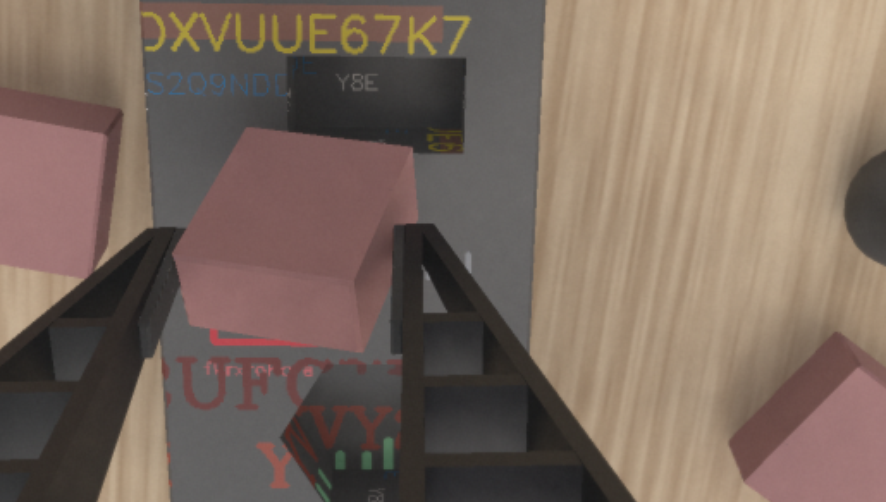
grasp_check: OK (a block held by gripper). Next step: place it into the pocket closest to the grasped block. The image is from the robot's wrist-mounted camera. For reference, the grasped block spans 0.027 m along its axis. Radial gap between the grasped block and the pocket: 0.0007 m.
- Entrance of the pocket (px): (376, 105)
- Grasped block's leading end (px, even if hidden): (334, 170)
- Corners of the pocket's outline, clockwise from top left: (286, 55), (466, 57), (463, 154), (288, 151)
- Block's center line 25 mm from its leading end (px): (271, 297)
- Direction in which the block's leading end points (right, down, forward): [0.26, -0.65, 0.72]
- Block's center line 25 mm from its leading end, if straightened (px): (321, 239)
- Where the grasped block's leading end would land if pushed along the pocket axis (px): (337, 153)

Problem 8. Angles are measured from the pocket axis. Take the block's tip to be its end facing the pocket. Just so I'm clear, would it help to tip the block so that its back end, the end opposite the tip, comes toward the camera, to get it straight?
Yes

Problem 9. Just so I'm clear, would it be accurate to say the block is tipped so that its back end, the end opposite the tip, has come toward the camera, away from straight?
No

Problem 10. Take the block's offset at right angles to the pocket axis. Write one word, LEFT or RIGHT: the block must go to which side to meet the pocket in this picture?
RIGHT

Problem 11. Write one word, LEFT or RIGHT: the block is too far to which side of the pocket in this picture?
LEFT

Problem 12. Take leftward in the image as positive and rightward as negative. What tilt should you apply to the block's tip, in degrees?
12°

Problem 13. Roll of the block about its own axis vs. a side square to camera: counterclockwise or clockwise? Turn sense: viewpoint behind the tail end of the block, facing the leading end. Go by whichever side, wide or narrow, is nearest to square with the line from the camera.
Counterclockwise

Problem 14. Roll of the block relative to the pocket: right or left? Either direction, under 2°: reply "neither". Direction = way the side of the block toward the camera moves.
neither

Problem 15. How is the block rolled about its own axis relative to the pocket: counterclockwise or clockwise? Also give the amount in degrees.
Counterclockwise, 2°

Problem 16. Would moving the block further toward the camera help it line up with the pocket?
Yes

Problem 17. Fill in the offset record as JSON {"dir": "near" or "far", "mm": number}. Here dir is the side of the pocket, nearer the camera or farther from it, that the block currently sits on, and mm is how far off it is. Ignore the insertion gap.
{"dir": "far", "mm": 8}
